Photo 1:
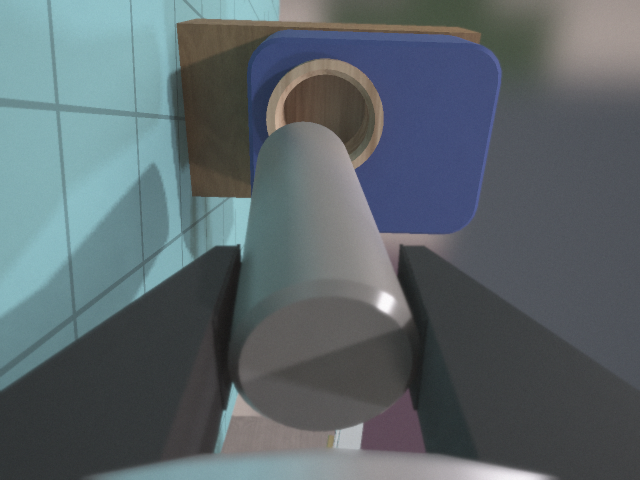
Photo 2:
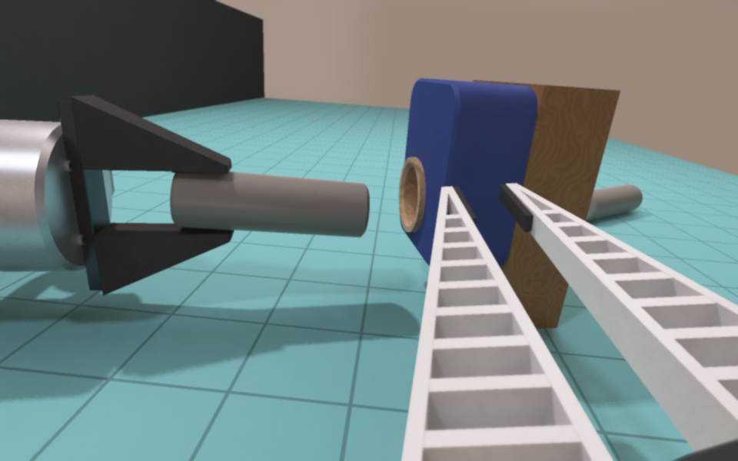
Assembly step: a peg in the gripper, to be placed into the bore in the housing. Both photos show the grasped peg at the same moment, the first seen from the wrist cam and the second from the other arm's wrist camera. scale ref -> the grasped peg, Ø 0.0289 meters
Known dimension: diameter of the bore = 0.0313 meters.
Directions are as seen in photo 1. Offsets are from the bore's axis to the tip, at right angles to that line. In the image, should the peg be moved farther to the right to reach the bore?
Yes
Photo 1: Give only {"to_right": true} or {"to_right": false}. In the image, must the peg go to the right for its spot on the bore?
{"to_right": true}
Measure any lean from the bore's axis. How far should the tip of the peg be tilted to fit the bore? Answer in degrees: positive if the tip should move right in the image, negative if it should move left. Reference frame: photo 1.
+4°
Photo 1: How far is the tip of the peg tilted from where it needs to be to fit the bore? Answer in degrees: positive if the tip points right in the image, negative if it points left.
-4°
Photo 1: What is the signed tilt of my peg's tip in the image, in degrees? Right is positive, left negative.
-4°
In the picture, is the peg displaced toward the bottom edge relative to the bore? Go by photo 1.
Yes
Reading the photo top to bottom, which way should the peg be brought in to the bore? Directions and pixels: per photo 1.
Toward the top
